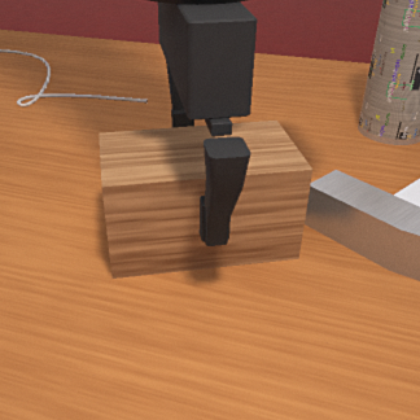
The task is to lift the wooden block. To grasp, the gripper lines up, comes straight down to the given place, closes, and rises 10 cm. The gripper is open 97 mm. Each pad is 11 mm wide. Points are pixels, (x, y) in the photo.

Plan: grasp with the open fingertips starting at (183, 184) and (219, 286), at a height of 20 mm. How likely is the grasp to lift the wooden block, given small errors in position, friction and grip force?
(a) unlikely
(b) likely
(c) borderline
c
